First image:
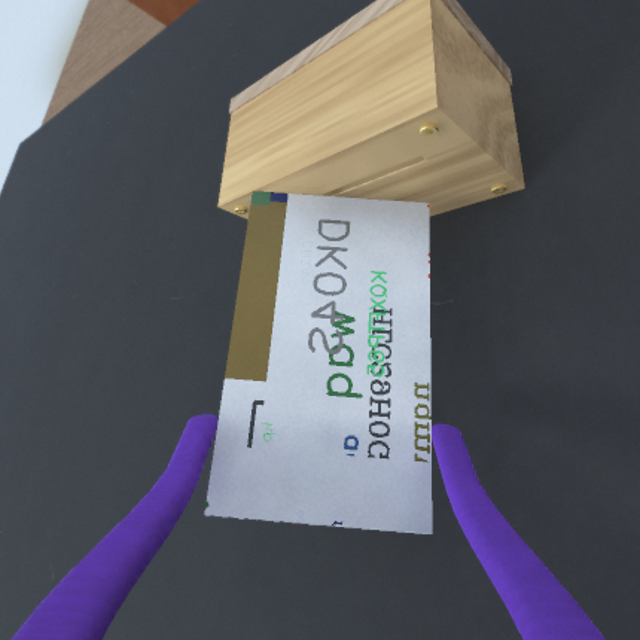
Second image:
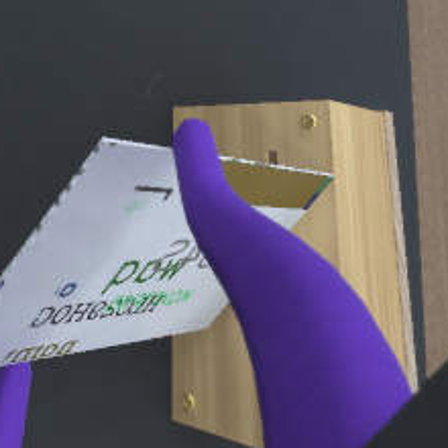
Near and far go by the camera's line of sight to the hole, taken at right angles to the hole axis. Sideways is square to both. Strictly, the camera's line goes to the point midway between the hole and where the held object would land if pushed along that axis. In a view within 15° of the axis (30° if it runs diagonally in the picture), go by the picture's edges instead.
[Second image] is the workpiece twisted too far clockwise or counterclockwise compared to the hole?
clockwise
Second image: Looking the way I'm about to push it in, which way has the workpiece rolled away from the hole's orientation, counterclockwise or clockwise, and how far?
Clockwise, 42.9°.
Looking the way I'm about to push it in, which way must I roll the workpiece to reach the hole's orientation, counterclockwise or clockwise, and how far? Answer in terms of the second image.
Counterclockwise, 42.9°.
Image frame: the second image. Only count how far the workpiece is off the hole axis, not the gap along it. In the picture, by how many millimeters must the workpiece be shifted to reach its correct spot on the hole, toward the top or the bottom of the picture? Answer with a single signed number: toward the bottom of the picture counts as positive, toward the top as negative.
+3.0 mm
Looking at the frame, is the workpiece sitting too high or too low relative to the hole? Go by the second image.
Too high
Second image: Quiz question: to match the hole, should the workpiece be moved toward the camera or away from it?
Toward it
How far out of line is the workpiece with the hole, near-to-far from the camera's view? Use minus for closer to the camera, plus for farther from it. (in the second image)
+1.0 mm
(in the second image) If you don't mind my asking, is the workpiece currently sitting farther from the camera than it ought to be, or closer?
farther
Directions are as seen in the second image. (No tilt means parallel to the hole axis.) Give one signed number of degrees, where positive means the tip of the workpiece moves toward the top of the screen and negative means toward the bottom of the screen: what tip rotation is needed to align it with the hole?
2.4
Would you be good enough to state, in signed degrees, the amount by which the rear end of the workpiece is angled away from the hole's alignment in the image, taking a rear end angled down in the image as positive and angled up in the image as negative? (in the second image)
-2.4°
